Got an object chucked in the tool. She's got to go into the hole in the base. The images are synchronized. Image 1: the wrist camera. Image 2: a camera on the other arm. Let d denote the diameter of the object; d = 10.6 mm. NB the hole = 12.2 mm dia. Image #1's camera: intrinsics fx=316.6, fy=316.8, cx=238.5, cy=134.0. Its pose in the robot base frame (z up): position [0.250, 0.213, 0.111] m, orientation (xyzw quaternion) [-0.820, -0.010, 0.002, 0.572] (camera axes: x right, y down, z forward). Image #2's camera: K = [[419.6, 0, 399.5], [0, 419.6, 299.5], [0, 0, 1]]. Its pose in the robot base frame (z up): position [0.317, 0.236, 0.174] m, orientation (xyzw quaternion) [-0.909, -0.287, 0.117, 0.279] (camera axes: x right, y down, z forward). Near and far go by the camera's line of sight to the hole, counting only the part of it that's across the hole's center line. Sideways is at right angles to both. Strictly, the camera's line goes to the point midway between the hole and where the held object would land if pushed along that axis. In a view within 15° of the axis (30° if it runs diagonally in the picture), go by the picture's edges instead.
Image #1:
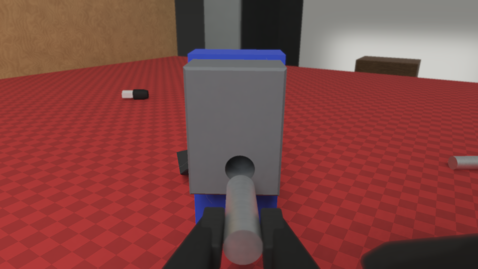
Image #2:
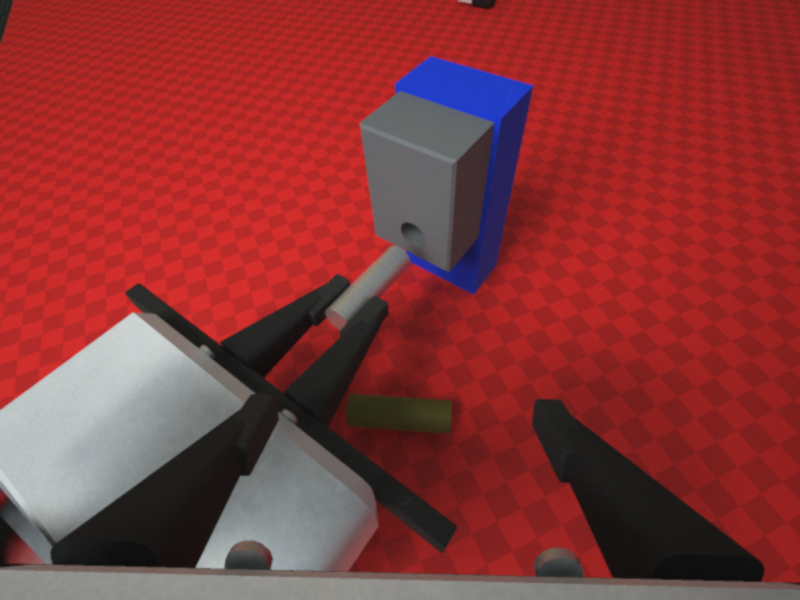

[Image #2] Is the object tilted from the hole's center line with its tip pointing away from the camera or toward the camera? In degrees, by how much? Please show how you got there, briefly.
If it were straight, the object would be seen about 60° from end-on
It's seen about 54° from end-on
Its rear end leans 60 - 54 = 6° toward the camera, so its tip points away from the camera
Final answer: 6 deg away

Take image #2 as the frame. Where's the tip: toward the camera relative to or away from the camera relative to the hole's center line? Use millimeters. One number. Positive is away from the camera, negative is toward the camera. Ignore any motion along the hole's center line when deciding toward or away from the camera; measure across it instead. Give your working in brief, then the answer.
Image #2: tip at (398, 256), hole at (413, 235)
Image #1: tip at (240, 188), hole at (239, 169)
Let g be the gap along the axis, d the offset away from image #2's camera, and s the offset to the right in image #2
s ≈ 1.7 mm
In image #2 it looks 9.9 mm out along the axis: 0.83 g + 0.56 d = 9.9
In image #1 it looks 7.1 mm out along the axis: 0.45 g + 0.79 d + 0.42 s = 7.1
Solving: g = 10.5 mm, d = 2.1 mm
Final answer: 2.1

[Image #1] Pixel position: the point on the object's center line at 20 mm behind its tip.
(241, 214)

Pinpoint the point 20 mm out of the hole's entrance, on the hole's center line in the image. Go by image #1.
(238, 195)

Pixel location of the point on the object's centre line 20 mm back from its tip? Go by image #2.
(367, 289)

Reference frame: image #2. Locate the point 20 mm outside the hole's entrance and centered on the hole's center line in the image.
(382, 267)

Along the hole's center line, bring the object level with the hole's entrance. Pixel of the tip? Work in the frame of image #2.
(414, 240)

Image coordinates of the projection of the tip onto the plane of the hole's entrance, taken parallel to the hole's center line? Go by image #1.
(241, 175)
